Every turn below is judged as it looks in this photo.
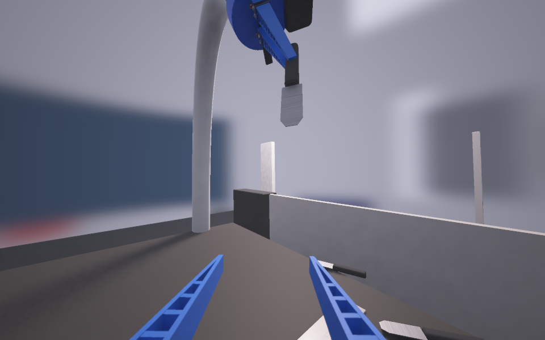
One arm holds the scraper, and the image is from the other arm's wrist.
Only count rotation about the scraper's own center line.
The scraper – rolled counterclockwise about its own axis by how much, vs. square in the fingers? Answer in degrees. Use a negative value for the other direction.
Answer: 9

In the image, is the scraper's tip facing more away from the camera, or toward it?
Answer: toward

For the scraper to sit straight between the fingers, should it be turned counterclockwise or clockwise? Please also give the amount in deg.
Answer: 9° clockwise
